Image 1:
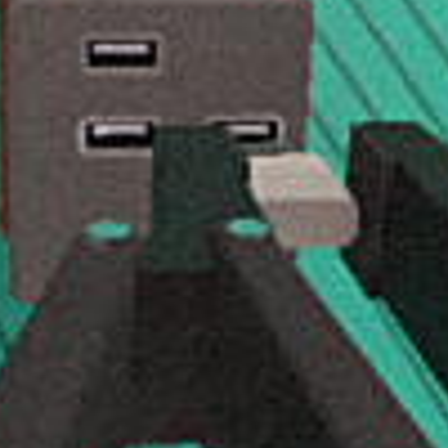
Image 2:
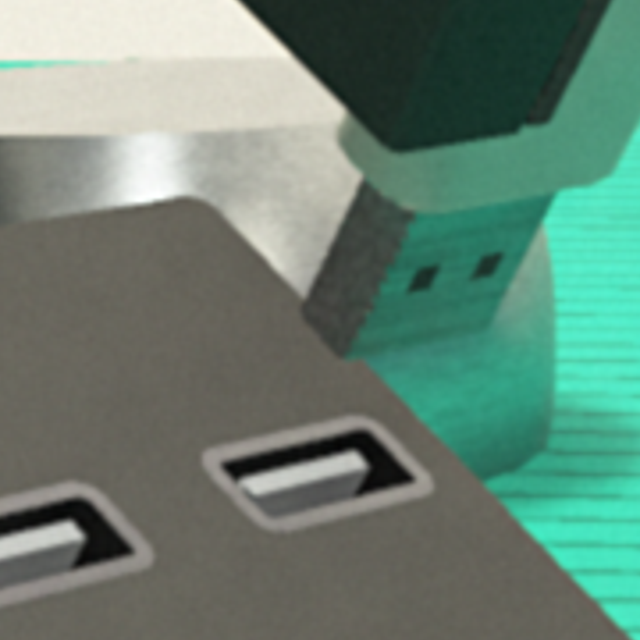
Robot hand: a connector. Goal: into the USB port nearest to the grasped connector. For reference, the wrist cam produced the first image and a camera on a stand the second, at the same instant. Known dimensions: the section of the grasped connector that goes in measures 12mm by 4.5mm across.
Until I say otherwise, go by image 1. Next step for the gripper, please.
It's lined up and straight, so guide it straight in.
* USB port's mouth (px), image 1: (243, 134)
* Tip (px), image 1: (255, 154)
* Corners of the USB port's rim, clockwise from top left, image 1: (210, 121), (278, 120), (276, 147), (209, 148)
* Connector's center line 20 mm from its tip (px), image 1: (280, 194)
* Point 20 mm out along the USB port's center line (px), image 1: (266, 170)
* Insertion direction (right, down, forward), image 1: [0.00, -0.20, 0.98]
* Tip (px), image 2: (392, 324)
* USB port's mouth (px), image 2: (319, 472)
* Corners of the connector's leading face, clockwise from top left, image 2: (294, 314), (439, 285), (487, 334), (343, 366)
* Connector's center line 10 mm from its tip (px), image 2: (460, 186)
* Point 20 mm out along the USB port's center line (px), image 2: (450, 206)
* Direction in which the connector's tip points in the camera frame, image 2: [-0.39, 0.71, 0.59]
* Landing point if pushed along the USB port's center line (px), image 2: (319, 472)
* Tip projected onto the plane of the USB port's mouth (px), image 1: (243, 134)
